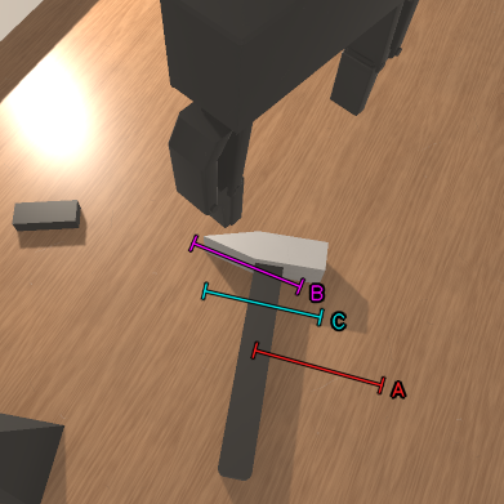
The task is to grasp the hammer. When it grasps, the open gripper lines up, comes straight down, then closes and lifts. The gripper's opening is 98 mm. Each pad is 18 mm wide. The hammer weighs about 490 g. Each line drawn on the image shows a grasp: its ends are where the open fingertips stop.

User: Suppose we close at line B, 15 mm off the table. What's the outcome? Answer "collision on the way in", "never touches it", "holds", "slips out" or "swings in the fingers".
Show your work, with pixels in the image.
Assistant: Open fingertips: (193, 243) and (300, 286)
Way in: clear.
The fingers overlap it by 11 mm from their tips.
Width at the pads: 76 mm
Once gripped, the pads press on it about 5° from head-on.
Weight: about 490 g
Center of mass: (273, 265), 22 mm horizontally from the middle of where it's gripped
The pads can hold that.
Answer: holds
